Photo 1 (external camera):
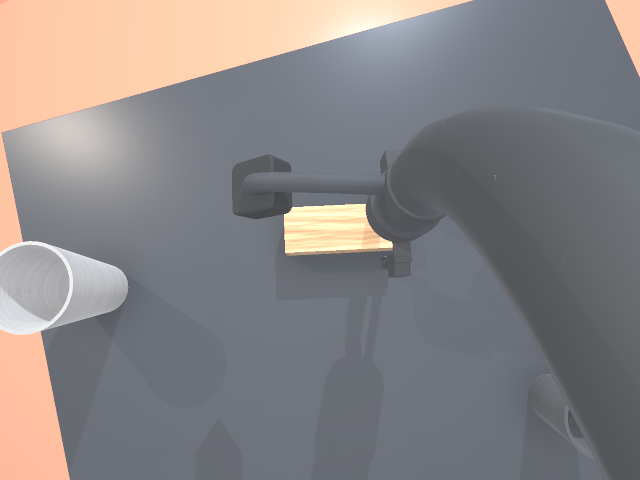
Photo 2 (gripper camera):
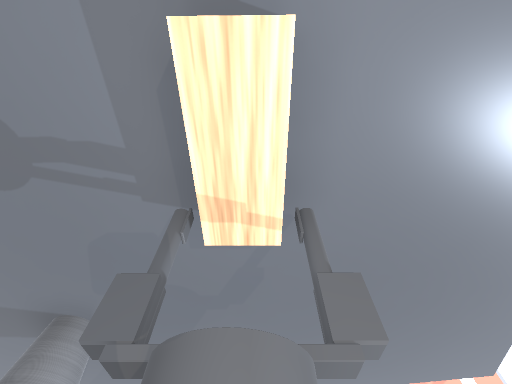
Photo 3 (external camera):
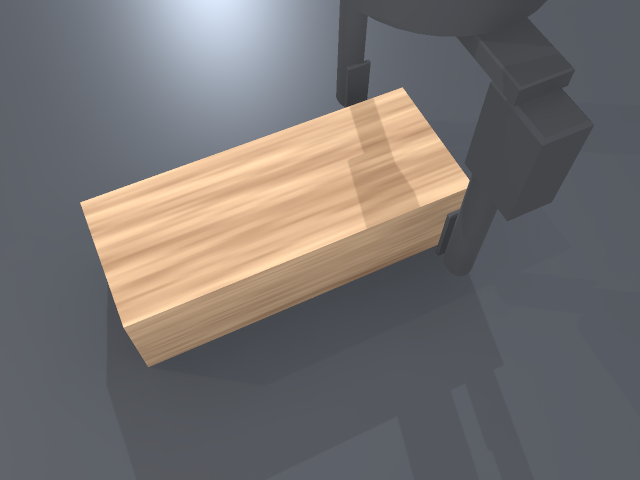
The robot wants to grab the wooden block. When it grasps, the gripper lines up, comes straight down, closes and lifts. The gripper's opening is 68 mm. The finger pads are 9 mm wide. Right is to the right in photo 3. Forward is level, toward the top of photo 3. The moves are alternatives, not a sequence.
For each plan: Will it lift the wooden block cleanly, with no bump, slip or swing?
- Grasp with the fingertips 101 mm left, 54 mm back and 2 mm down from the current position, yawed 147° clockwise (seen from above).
No
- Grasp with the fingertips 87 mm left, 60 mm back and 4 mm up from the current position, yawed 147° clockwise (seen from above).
No
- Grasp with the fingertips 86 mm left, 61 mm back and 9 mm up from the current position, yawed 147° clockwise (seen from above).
No
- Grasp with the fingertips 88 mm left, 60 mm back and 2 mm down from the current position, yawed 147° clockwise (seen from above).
No
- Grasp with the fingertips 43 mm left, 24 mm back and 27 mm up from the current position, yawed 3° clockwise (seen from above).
No
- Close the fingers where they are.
Yes
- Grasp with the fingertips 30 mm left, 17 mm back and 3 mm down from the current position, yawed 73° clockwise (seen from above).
No
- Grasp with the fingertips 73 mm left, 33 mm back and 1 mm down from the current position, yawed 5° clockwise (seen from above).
Yes
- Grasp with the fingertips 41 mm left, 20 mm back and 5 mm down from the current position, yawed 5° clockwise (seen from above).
Yes
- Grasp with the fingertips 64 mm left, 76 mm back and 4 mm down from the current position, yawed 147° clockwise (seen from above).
No
